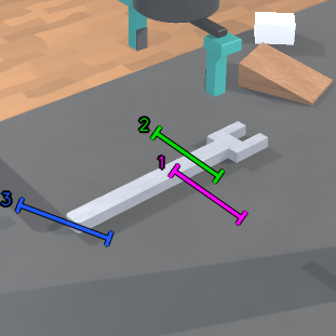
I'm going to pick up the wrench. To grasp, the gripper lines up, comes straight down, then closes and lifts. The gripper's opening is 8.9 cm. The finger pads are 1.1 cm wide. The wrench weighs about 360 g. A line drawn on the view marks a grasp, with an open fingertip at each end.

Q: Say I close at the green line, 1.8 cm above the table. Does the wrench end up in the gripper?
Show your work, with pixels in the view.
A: Open fingertips: (156, 132) and (218, 176)
Way in: clear.
Between the pads: nothing. They close 0.7 cm short of it.
Answer: No
